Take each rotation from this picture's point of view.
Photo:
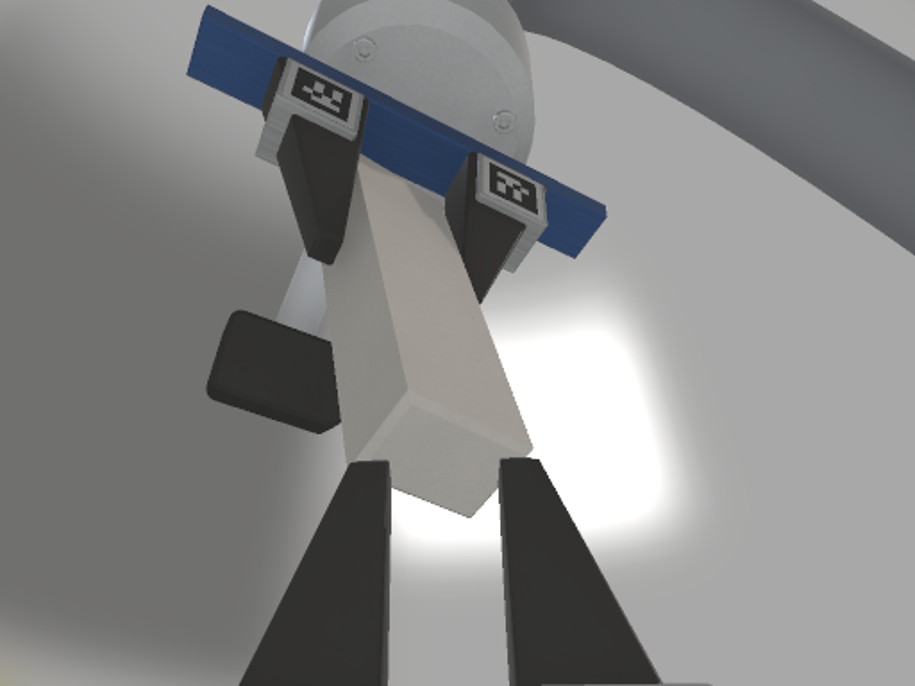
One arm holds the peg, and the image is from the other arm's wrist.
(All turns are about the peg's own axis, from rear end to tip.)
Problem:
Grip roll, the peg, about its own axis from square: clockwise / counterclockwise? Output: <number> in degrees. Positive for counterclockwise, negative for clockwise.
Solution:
-8

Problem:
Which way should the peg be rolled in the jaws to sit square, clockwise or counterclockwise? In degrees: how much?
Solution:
8 deg counterclockwise

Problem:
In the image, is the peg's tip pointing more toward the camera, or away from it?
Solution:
toward
